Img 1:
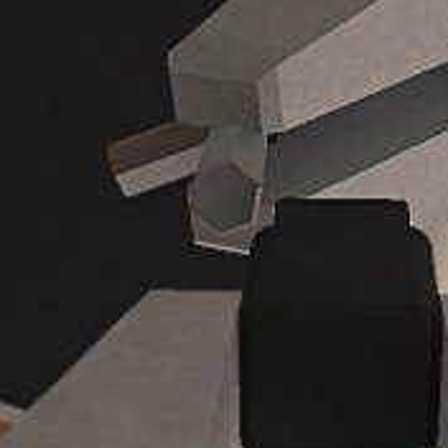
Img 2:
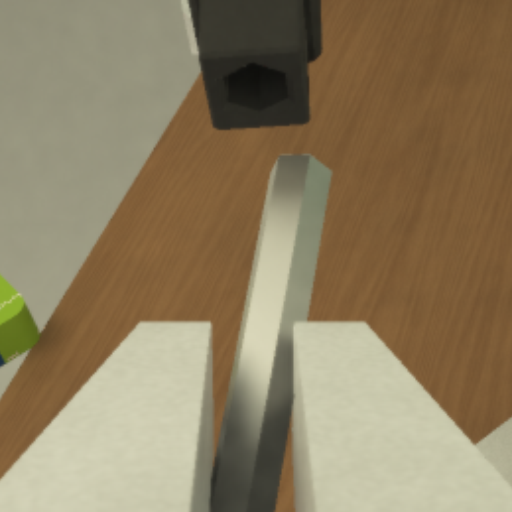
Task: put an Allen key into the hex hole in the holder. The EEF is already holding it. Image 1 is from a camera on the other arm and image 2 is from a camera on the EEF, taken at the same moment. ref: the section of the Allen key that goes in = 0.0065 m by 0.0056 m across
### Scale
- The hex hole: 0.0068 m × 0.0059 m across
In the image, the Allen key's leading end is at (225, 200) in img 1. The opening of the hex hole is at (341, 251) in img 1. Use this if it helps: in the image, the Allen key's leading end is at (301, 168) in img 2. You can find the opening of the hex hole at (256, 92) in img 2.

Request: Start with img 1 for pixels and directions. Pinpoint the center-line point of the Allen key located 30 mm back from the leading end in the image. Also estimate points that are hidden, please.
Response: (238, 142)
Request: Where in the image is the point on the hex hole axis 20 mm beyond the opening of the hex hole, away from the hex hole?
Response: (342, 167)
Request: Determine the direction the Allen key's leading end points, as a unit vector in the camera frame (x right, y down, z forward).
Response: [0.05, 0.28, -0.96]
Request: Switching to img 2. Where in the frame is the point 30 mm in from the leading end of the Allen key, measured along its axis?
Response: (252, 440)
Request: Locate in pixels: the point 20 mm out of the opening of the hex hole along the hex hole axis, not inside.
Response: (257, 269)
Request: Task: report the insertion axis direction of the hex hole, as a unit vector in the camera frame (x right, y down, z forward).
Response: [-0.01, -0.88, 0.47]
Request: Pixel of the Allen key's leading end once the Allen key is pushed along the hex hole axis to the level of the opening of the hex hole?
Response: (301, 154)
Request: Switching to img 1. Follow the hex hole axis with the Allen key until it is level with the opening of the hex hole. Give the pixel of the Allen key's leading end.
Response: (223, 209)
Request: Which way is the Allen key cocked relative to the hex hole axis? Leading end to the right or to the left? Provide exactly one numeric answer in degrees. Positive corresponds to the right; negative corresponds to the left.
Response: 1
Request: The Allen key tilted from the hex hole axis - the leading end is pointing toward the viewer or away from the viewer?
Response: Toward
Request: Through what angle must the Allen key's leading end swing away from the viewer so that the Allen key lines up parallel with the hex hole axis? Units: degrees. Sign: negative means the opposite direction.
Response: 10
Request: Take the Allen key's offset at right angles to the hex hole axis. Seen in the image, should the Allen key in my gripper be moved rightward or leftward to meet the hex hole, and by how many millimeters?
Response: Rightward, 10 mm
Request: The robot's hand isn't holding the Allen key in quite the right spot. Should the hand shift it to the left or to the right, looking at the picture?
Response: It should shift it to the right.
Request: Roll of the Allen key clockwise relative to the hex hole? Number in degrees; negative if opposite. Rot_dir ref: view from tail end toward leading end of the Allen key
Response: 21
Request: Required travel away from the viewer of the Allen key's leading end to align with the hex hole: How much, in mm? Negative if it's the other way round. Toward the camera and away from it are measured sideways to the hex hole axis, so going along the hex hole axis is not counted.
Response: 3
